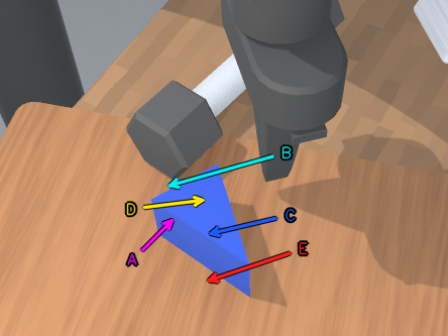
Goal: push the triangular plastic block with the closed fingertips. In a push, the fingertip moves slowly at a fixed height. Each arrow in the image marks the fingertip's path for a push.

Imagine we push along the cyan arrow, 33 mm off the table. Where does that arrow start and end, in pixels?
From (272, 156) to (170, 185)

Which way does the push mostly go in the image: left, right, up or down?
left

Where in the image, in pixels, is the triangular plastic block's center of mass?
(207, 226)

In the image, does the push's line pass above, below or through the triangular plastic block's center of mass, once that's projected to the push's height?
Above it

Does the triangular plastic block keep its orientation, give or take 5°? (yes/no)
no
